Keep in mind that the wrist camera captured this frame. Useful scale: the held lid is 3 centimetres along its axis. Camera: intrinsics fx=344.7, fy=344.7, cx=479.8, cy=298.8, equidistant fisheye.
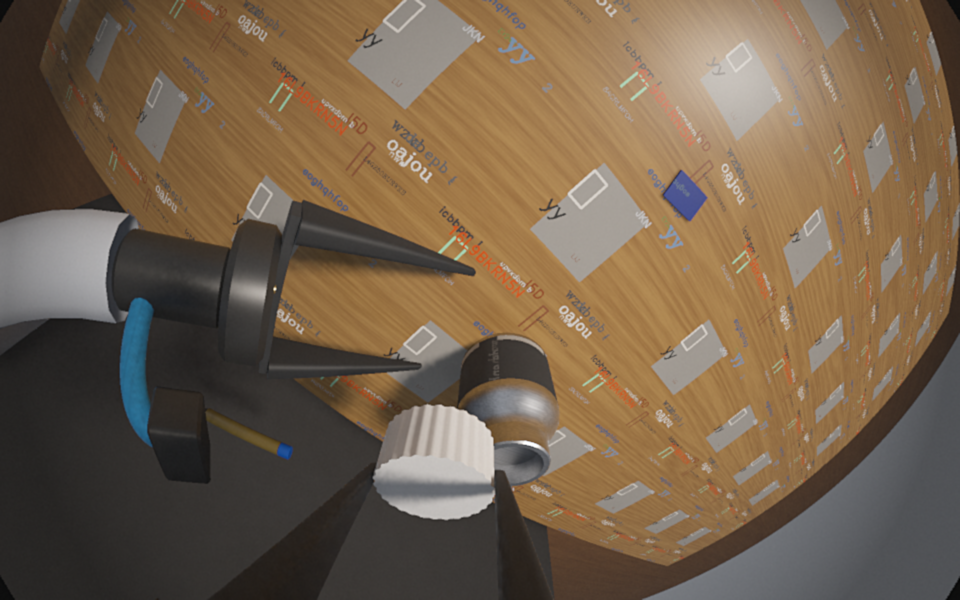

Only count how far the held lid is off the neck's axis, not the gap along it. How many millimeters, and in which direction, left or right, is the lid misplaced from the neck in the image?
39.8 mm, left

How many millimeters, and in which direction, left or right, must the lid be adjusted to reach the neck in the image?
39.8 mm, right

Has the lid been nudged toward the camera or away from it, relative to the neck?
Toward it
